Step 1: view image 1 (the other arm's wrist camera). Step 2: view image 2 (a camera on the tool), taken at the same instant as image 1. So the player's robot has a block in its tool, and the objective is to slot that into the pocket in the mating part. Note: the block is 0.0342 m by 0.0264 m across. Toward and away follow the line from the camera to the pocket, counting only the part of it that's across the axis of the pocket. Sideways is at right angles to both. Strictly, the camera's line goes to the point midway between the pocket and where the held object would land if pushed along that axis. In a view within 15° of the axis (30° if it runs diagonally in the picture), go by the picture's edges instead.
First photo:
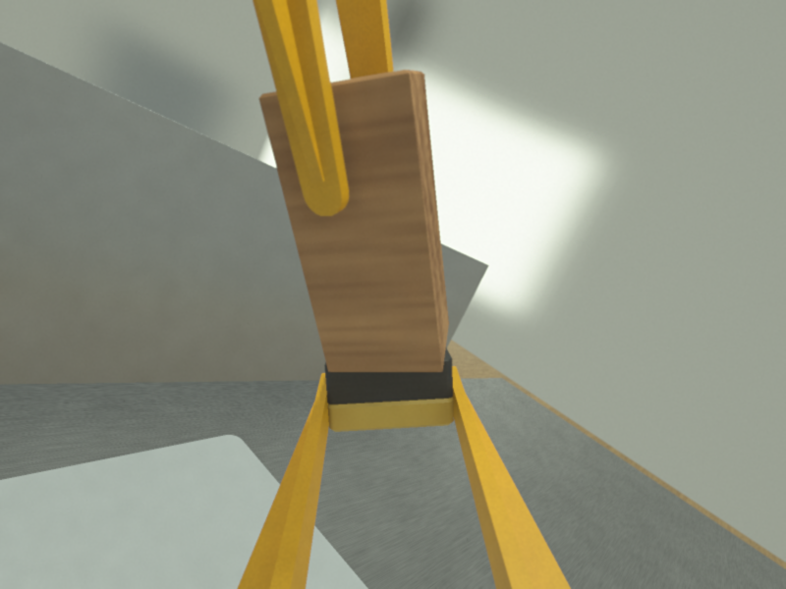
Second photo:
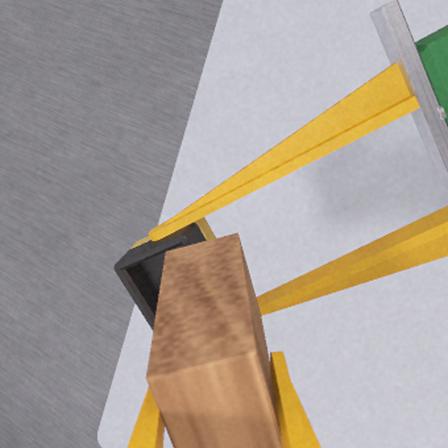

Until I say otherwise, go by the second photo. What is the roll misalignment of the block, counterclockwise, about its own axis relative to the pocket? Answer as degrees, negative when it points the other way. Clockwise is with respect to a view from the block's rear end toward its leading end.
-14

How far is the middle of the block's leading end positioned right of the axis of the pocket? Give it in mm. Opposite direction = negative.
+10.1

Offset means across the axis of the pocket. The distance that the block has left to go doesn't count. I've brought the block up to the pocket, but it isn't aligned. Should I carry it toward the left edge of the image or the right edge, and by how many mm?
The left edge, 10.1 mm

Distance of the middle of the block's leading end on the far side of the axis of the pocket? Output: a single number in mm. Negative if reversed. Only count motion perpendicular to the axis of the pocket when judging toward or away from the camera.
-19.3

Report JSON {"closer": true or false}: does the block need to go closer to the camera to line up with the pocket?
{"closer": false}

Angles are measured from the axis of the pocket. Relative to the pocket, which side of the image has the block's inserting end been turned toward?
Left

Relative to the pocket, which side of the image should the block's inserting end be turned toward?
Right

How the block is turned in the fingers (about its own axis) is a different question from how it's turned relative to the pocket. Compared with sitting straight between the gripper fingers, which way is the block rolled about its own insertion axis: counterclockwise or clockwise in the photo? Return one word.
counterclockwise

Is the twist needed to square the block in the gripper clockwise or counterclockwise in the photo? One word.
clockwise

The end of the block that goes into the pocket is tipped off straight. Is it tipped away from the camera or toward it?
away

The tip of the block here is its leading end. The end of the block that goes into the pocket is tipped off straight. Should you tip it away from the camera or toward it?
toward
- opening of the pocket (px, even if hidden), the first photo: (387,347)
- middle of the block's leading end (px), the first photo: (392,348)
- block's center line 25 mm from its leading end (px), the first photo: (380,276)
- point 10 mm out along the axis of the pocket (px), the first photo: (386,321)
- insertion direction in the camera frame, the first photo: [0.05, 0.98, 0.17]
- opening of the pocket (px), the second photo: (174,296)
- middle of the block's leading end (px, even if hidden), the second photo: (214,283)
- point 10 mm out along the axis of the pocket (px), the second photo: (165,309)
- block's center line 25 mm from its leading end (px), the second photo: (216,317)
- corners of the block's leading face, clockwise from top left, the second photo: (168,252), (236,234), (258,312), (194,328)
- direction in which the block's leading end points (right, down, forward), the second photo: [-0.03, -0.41, 0.91]
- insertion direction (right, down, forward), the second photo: [0.25, -0.43, 0.87]
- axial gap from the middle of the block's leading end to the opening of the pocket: 6.4 mm
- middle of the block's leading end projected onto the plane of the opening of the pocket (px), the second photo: (219,275)
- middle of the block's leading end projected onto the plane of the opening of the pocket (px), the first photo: (393,367)
